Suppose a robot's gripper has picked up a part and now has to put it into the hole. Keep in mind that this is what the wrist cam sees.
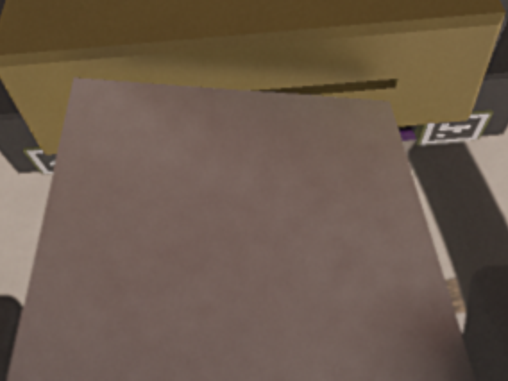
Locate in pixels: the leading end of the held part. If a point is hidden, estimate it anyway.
(235, 93)
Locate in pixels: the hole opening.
(248, 95)
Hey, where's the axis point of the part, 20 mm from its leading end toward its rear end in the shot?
(241, 203)
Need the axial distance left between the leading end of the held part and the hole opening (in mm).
5
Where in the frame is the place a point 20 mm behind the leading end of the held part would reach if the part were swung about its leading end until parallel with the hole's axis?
(242, 210)
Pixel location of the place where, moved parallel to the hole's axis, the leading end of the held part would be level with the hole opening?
(234, 72)
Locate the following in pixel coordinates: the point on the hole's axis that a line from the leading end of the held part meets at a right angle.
(250, 117)
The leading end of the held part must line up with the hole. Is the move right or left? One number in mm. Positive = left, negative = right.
-2
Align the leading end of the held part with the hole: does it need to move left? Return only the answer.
no
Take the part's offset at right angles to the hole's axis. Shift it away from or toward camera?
Away
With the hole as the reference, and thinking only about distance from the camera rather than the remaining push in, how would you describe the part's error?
Closer to the camera than the target
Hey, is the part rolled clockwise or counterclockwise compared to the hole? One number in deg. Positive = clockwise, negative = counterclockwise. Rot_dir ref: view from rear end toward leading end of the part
13.8
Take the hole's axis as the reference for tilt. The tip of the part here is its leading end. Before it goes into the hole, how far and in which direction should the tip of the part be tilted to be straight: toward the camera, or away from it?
5.4° toward the camera
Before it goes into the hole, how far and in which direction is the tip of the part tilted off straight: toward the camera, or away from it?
5.4° away from the camera
